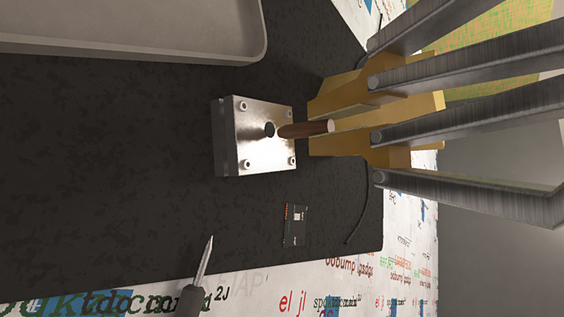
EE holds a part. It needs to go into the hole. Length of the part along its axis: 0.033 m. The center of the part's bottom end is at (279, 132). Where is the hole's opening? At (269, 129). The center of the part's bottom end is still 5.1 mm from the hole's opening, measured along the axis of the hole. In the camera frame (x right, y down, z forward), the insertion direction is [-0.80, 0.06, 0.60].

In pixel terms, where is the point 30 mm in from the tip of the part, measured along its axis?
(326, 127)

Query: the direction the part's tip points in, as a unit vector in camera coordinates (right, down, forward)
[-0.81, 0.04, 0.58]

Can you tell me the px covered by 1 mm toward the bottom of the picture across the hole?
1.7

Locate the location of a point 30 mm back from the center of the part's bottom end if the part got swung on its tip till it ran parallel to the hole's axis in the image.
(325, 126)

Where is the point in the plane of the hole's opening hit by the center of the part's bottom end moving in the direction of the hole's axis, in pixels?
(272, 133)
